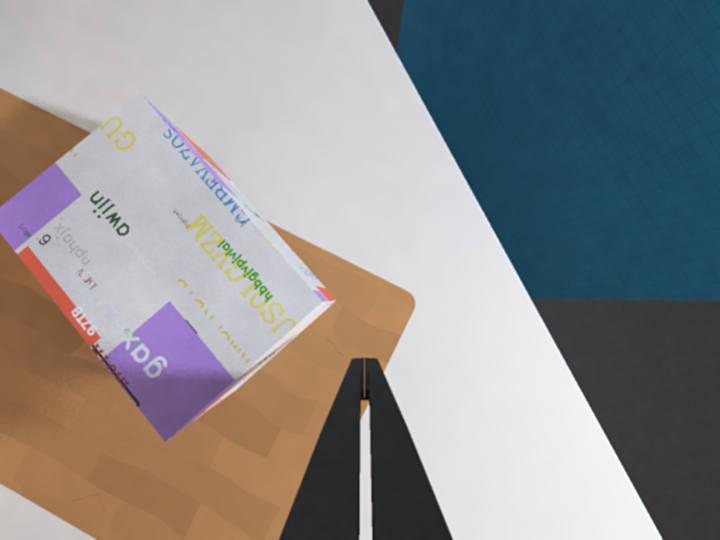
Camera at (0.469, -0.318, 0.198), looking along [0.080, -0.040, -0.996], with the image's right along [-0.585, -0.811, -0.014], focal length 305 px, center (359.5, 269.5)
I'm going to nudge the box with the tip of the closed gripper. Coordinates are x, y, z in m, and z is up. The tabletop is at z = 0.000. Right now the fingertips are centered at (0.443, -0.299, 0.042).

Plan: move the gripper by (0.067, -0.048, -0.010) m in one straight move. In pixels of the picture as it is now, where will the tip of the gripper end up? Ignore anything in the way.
(364, 206)

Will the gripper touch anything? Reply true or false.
false

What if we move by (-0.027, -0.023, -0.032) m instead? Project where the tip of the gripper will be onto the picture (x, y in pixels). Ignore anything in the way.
(422, 365)

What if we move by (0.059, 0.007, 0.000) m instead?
(286, 275)

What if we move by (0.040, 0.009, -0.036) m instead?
(315, 304)
